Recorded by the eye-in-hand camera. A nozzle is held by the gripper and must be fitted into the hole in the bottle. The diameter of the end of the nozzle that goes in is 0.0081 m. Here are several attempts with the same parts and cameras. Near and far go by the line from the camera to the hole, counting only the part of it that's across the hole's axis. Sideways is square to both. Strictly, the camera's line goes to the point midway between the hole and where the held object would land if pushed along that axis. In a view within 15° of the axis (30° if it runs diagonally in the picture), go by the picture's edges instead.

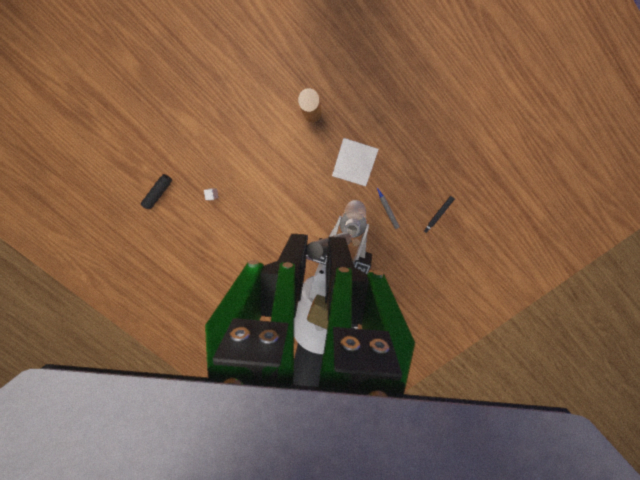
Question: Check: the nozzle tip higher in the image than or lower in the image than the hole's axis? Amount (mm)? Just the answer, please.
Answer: Lower, 3.4 mm
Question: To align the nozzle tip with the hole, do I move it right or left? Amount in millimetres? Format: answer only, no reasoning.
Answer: Right, 0.5 mm
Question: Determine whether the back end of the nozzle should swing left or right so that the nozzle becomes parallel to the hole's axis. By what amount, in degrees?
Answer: Right, 11°
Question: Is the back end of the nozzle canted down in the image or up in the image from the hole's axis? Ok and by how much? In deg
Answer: Up, 9°
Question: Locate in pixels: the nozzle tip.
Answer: (350, 236)

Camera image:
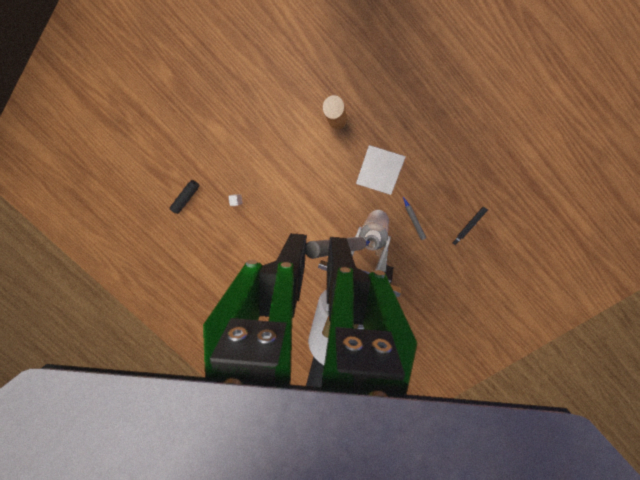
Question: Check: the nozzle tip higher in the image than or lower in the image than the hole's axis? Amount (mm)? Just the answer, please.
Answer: Higher, 1.4 mm
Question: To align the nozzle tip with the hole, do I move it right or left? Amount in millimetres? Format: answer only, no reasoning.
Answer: Right, 1.8 mm
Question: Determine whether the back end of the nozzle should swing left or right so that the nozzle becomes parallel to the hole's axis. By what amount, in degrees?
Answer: Right, 18°
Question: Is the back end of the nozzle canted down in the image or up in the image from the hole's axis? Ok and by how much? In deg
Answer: Up, 9°
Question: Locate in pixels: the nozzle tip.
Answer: (369, 242)

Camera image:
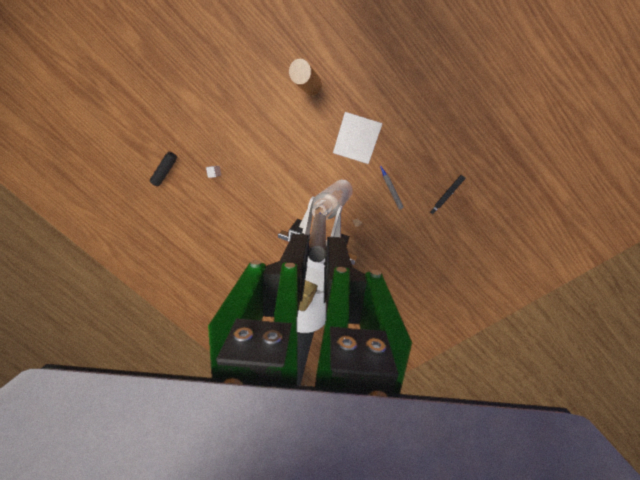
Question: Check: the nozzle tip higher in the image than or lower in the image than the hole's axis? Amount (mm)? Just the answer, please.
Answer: Lower, 0.3 mm
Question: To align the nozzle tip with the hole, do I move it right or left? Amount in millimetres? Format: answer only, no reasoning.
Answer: Left, 1.6 mm
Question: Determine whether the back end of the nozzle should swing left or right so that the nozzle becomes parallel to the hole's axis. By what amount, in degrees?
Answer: Left, 14°
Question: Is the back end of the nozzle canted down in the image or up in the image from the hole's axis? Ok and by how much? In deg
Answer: Down, 1°
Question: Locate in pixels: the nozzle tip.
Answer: (320, 213)

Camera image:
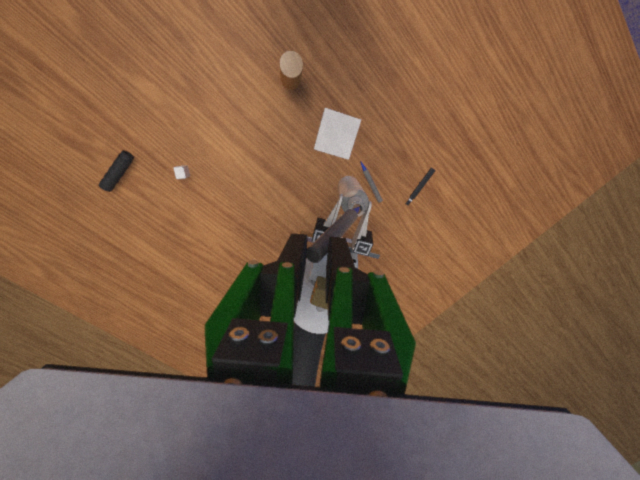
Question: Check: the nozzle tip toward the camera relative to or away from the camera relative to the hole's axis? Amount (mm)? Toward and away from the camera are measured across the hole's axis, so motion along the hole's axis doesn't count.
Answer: Toward, 3.1 mm
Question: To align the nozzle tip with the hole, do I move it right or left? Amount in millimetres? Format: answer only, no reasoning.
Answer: Left, 1.5 mm
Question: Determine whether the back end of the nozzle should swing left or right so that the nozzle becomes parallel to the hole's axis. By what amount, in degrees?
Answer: Right, 23°
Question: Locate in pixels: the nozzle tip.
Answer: (358, 207)

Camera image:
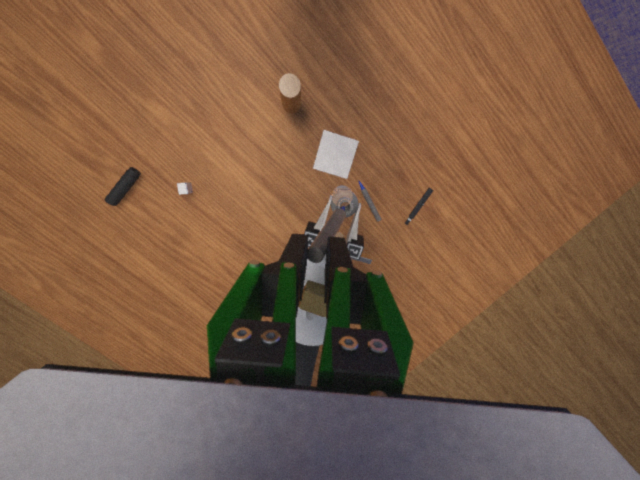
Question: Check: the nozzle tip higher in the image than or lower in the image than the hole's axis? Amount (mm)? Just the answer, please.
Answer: Higher, 0.7 mm
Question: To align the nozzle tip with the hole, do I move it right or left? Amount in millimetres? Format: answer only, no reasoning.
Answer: Right, 1.3 mm
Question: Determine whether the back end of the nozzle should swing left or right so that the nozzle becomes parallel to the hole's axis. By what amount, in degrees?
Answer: Right, 13°
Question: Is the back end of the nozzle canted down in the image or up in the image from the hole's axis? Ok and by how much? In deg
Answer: Down, 12°
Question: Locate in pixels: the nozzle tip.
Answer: (344, 206)

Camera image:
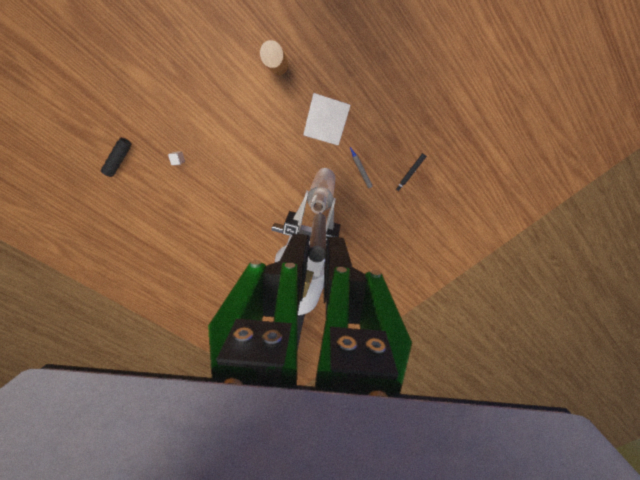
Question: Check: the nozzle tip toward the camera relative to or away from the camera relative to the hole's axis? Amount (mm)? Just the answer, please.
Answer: Toward, 1.8 mm
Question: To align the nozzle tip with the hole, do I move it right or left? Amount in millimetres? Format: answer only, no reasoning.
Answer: Left, 3.4 mm
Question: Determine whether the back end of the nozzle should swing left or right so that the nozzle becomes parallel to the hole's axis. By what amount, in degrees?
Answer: Left, 2°
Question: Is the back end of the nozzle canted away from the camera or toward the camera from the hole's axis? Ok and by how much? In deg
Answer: Toward, 6°
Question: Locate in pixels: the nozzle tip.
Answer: (320, 213)

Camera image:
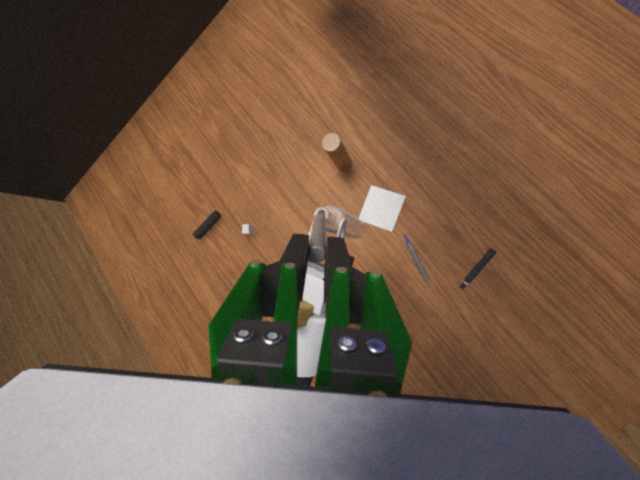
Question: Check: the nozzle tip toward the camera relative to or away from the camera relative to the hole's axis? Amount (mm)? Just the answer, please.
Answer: Toward, 2.1 mm
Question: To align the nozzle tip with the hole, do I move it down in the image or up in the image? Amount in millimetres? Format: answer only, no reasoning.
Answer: Down, 0.9 mm
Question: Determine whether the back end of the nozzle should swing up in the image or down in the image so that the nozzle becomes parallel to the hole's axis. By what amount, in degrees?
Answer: Up, 15°
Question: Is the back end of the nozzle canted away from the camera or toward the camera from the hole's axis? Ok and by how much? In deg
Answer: Toward, 31°
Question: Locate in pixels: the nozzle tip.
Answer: (320, 213)

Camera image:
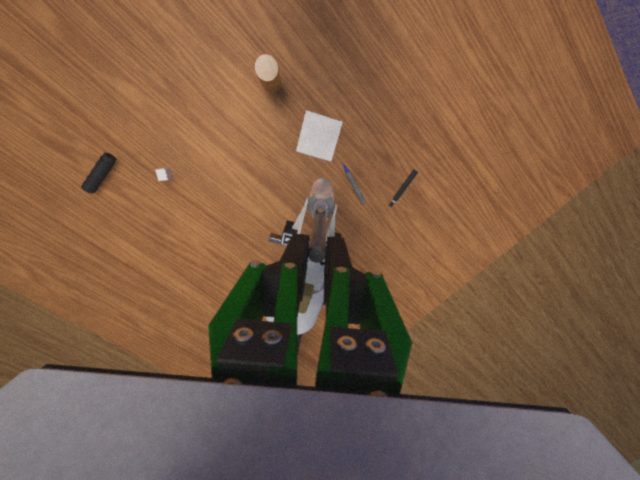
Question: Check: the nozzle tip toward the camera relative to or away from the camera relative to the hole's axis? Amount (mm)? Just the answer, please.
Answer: 0.0 mm
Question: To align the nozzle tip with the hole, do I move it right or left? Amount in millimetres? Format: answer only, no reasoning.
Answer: 0.0 mm
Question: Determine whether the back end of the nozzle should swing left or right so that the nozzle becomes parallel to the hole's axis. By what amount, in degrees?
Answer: 0°
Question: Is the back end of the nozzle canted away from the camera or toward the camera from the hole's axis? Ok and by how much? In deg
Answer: 0°
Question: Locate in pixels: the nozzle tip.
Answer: (320, 213)
